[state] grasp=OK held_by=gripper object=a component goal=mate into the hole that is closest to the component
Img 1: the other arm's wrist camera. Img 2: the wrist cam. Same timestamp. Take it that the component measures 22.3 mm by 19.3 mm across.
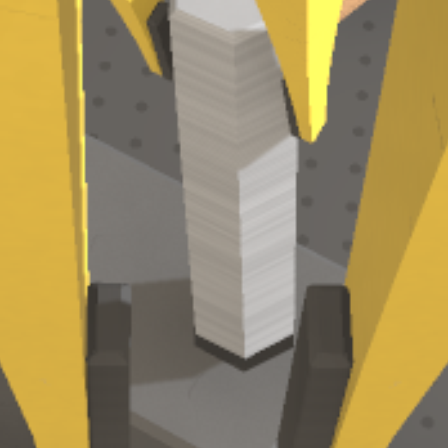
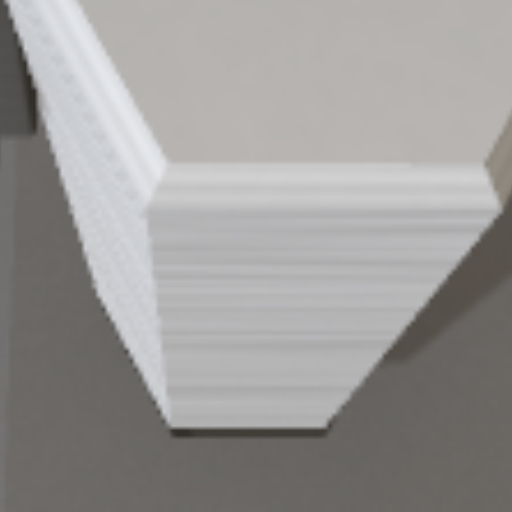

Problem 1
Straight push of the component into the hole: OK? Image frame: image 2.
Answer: No. Swing the component's upper end 5° left, pivoting on its tip. Then push it straight in.
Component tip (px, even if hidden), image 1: (244, 312)
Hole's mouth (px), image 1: (243, 320)
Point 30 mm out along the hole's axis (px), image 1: (251, 247)
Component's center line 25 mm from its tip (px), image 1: (242, 245)
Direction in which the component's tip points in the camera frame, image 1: [0.04, 0.50, 0.86]
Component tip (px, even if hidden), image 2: (247, 296)
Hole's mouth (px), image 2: (249, 302)
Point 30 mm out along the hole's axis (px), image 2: (224, 237)
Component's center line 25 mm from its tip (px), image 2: (256, 246)
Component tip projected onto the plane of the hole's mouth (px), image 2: (249, 302)
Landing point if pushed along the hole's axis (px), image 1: (243, 320)
